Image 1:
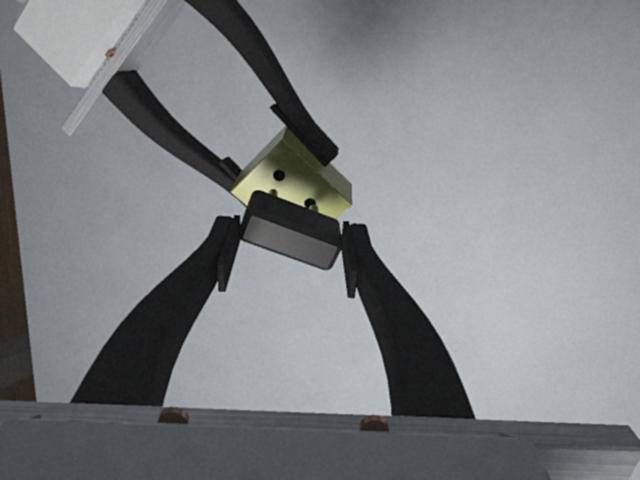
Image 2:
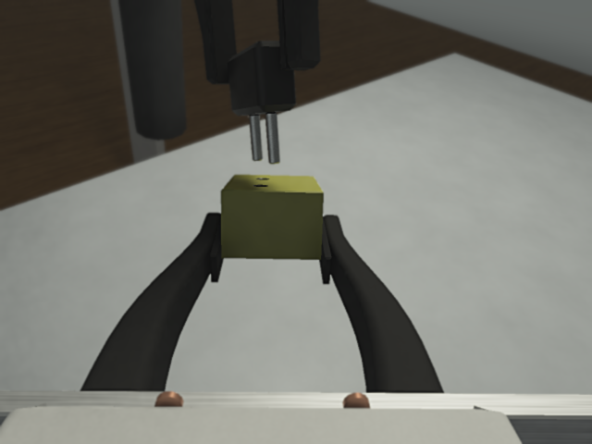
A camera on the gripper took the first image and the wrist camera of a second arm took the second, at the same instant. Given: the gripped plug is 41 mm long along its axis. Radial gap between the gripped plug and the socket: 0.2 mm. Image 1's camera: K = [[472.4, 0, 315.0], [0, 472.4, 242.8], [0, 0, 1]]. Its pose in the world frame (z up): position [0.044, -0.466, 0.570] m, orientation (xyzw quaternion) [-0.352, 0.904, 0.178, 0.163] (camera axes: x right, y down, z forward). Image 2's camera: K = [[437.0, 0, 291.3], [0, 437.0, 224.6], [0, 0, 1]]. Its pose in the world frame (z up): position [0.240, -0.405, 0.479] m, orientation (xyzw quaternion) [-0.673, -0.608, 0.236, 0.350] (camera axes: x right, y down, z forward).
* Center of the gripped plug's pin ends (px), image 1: (293, 201)
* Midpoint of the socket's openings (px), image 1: (294, 189)
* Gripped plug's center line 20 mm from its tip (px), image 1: (292, 219)
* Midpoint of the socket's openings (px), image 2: (261, 182)
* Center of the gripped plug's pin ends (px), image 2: (265, 162)
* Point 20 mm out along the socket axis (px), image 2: (262, 128)
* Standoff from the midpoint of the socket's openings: 7.6 mm
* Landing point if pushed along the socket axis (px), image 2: (265, 181)
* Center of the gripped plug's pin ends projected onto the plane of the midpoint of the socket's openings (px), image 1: (295, 194)
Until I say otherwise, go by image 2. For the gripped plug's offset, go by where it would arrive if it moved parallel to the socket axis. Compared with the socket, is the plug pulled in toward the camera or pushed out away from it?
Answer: Pushed out
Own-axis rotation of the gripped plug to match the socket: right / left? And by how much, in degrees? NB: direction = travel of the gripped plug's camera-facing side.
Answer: 22 degrees left
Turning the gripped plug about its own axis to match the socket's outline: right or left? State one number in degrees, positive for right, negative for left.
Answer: -22
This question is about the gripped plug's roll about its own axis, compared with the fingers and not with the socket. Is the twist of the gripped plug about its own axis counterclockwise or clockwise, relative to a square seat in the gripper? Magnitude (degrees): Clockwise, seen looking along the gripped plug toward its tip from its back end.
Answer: 19 degrees clockwise
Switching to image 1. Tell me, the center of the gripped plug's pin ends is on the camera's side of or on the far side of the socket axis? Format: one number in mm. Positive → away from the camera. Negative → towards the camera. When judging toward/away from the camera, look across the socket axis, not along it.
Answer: 1.9
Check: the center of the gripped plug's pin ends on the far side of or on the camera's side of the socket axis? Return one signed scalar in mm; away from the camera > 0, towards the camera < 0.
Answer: 1.9
